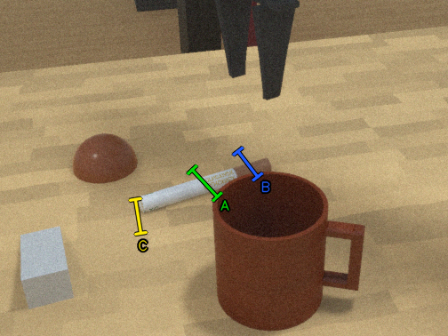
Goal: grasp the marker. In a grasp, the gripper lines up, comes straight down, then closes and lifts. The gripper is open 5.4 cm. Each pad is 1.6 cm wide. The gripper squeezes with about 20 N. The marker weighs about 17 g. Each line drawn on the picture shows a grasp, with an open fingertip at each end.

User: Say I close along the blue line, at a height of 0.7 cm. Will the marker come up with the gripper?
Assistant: Yes.
